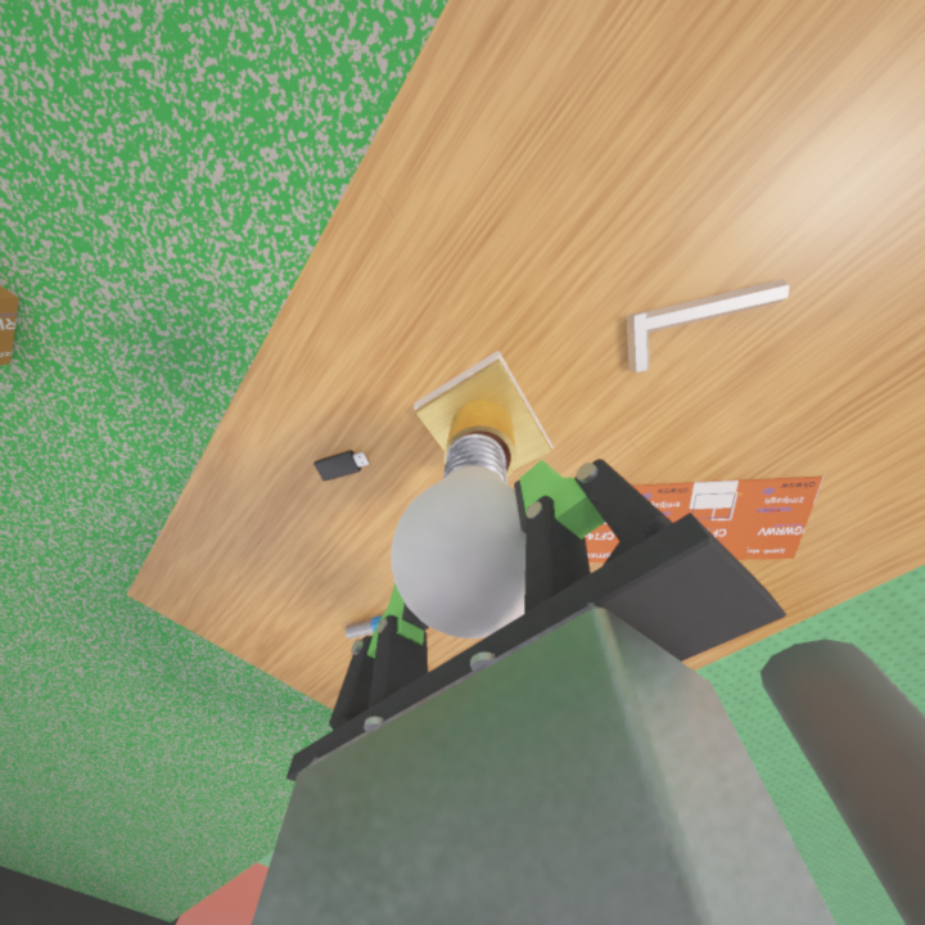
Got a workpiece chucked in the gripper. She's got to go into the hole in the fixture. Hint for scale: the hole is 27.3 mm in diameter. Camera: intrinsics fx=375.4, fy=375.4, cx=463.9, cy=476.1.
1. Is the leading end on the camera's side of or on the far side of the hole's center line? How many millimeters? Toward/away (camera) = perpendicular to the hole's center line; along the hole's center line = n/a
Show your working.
Leading end at (475,459), hole at (480,458)
Gap along the axis ≈ 2.8 mm
Pushed straight in, it lands at (476,455)
Its miss has a component of 2.6 px towards the camera
Scale that way ≈ 1.99 px/mm
Offset = 2.6 / 1.99 = 1.3 mm
So: 1.3 mm to the camera's side
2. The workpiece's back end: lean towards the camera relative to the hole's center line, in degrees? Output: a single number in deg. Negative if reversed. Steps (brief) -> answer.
If it were straight, the workpiece would be seen about 29° from end-on
It's seen about 32° from end-on
Its back end leans 32 - 29 = 3° away from the camera, so its leading end points towards the camera
So: -3
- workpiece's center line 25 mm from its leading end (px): (473,493)
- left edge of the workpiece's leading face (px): (448,457)
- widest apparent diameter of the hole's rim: 62 px
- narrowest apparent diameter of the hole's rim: 54 px
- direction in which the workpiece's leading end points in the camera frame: [0.06, -0.56, 0.82]
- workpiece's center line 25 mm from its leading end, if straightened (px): (473,491)
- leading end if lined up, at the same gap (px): (480,462)
